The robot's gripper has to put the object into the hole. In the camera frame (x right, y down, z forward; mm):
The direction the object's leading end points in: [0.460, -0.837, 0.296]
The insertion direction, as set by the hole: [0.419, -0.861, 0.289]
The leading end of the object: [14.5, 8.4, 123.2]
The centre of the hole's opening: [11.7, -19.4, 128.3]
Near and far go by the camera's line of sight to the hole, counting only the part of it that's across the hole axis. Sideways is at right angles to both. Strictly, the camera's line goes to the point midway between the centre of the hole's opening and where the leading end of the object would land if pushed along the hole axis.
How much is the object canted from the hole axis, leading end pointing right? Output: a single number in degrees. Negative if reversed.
+3

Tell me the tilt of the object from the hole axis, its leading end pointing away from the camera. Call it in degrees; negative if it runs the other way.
+1

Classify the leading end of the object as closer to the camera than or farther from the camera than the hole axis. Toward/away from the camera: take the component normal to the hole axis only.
farther

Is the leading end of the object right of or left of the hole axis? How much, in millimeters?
14.4 mm right
